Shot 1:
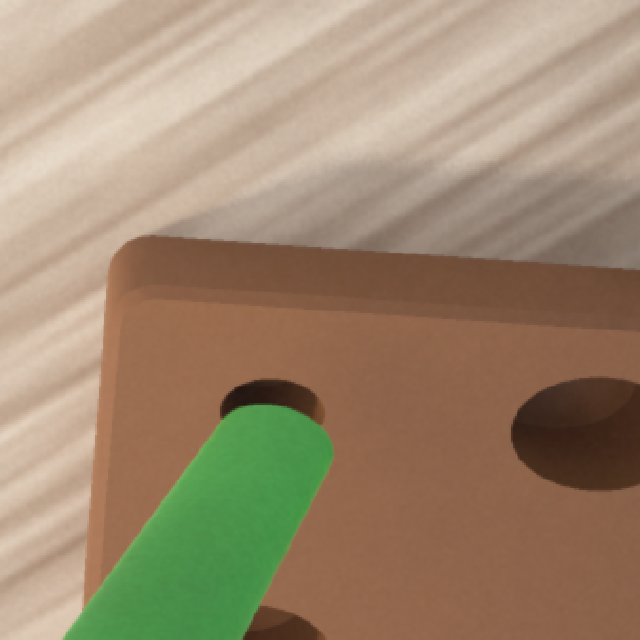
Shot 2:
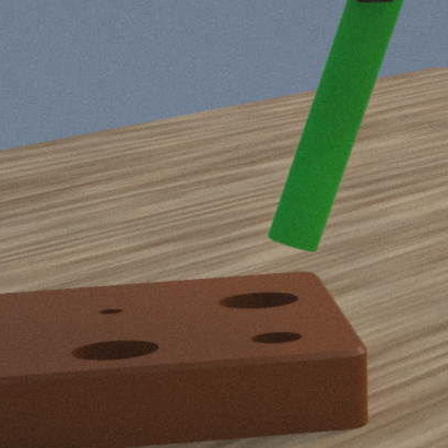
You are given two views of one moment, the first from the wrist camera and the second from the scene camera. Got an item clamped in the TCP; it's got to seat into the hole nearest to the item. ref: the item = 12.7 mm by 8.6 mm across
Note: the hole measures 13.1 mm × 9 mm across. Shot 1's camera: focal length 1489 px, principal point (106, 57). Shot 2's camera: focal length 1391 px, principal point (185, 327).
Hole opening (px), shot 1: (272, 412)
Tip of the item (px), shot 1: (274, 444)
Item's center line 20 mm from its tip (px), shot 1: (224, 525)
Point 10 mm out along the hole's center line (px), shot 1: (281, 449)
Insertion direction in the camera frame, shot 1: [0.00, -0.20, 0.98]
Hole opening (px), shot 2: (276, 337)
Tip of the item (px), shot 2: (292, 243)
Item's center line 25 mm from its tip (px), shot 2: (325, 145)
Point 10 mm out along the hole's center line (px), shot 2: (275, 300)
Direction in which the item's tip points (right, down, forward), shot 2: [-0.30, 0.91, 0.28]
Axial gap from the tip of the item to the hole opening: 26.5 mm
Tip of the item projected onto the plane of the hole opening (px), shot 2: (295, 347)
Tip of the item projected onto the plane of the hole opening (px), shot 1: (250, 346)
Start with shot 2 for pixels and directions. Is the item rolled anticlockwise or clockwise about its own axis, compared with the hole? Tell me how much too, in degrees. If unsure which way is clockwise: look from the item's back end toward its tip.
2° anticlockwise
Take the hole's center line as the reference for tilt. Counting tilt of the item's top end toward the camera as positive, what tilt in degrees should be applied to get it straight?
2°
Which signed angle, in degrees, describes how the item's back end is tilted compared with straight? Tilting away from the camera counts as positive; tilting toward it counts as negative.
+2°
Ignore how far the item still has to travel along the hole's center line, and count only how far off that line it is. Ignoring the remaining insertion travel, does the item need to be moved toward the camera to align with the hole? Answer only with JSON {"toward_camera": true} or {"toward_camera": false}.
{"toward_camera": false}
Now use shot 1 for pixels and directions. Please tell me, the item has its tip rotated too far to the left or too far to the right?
Too far to the right.
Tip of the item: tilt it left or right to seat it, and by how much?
Left by 19°
